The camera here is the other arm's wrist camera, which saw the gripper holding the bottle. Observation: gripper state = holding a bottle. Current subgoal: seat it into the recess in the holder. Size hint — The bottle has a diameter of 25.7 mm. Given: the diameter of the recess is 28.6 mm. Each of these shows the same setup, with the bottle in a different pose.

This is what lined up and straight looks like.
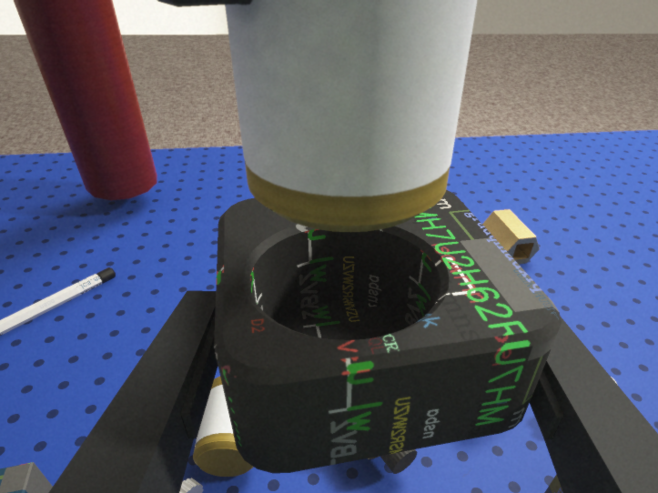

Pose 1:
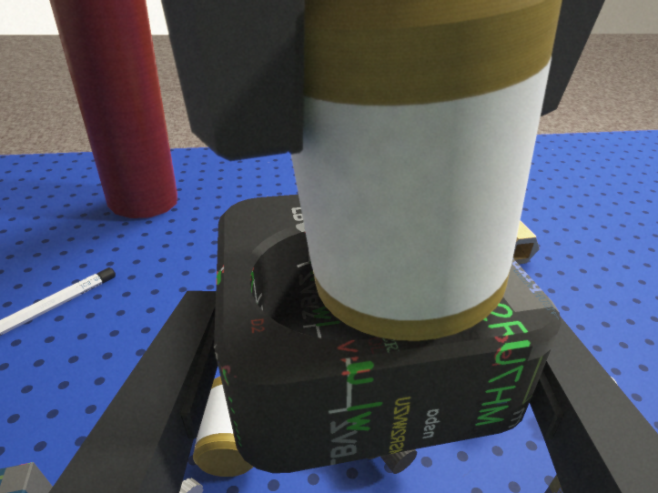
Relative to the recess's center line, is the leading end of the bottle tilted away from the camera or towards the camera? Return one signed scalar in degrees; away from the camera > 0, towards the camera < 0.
5

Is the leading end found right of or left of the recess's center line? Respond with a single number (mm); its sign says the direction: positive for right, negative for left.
9.2

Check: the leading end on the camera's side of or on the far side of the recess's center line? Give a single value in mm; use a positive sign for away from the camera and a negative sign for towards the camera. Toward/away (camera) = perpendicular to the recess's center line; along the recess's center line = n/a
-4.0
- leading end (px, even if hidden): (408, 279)
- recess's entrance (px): (345, 268)
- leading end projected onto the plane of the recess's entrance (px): (407, 288)

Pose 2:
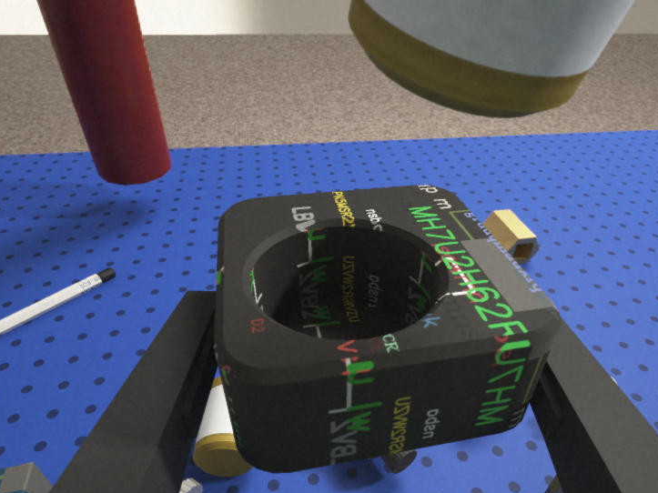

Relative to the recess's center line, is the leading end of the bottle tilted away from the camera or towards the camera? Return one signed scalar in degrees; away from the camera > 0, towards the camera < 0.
13

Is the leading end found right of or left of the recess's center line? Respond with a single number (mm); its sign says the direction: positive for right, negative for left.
11.9
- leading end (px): (456, 61)
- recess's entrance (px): (345, 268)
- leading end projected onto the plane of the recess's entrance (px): (425, 269)

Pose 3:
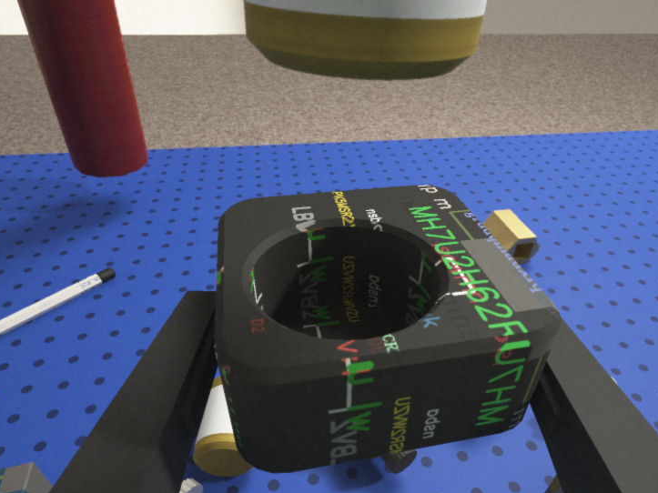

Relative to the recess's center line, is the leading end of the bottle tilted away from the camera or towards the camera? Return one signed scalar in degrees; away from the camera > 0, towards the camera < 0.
-1

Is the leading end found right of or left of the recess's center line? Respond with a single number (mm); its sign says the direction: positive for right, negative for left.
1.2

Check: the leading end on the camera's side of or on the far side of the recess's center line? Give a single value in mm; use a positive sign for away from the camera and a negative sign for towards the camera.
2.0
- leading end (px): (360, 58)
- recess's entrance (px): (345, 268)
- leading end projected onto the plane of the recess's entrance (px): (354, 260)

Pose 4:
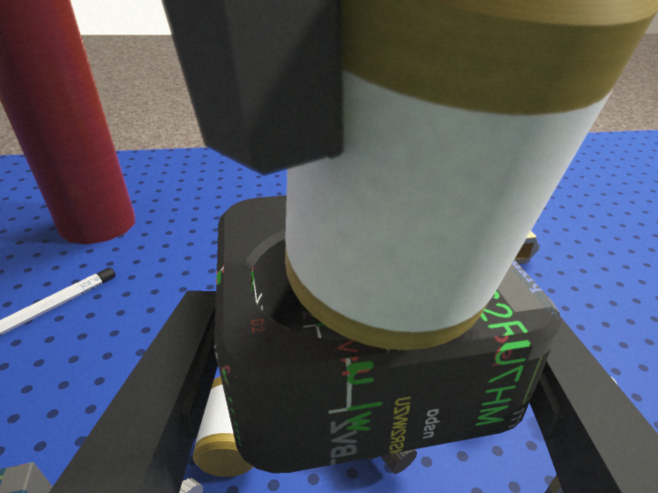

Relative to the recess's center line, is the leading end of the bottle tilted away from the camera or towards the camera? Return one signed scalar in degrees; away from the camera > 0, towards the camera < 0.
12

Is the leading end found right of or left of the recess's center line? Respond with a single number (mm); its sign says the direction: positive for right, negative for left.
5.5

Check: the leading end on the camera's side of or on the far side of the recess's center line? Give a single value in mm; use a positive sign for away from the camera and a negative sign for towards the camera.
-7.9
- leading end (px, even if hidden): (385, 272)
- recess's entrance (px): (345, 268)
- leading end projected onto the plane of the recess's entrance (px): (382, 303)

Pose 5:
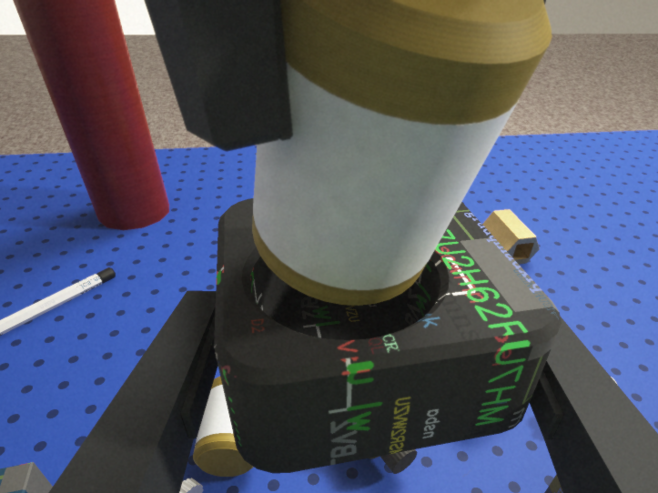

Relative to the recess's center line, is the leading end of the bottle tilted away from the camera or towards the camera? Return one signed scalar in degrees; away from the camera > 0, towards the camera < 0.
16

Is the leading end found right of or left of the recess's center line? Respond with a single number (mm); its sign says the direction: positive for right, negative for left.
-1.0

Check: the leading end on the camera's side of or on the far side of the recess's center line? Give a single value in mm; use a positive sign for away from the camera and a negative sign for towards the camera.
1.9
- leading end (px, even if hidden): (339, 240)
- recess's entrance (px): (345, 268)
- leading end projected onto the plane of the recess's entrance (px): (339, 261)

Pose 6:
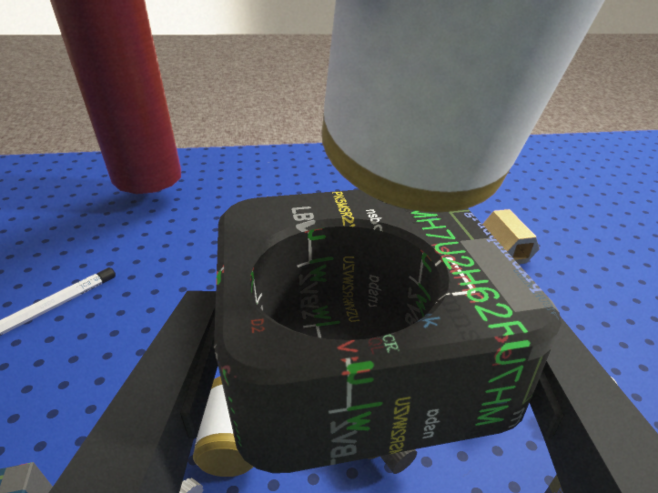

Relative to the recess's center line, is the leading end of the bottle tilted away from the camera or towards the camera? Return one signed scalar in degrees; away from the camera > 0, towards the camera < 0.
17

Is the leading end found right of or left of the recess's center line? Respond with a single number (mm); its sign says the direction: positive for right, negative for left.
8.4

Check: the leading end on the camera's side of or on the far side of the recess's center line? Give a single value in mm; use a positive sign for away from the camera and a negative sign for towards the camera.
6.7
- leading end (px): (411, 155)
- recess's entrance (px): (345, 268)
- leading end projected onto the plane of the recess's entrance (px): (401, 247)

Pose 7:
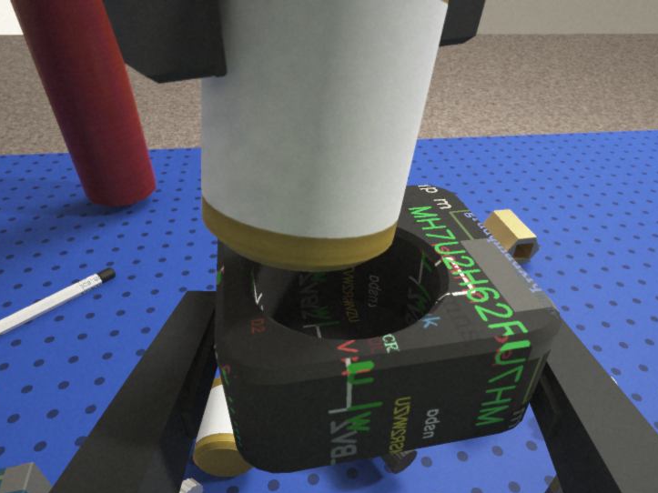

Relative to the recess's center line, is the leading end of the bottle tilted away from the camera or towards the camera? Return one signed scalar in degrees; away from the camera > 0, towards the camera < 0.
-6

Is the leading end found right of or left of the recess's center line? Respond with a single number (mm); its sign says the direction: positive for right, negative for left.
-6.6

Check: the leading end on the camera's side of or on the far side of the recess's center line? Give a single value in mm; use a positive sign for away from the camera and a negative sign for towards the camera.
-1.1
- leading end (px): (299, 232)
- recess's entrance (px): (345, 268)
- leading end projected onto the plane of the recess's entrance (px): (301, 273)
